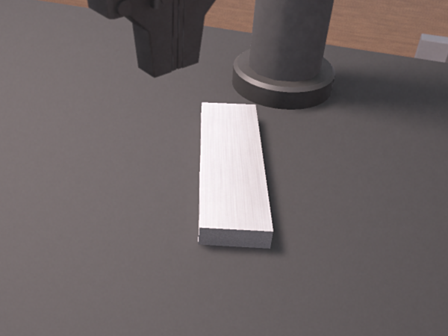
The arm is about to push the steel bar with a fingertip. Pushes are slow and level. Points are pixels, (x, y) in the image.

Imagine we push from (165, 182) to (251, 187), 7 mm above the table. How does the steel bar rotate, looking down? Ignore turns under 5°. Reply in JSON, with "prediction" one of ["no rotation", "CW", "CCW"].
{"prediction": "CCW"}
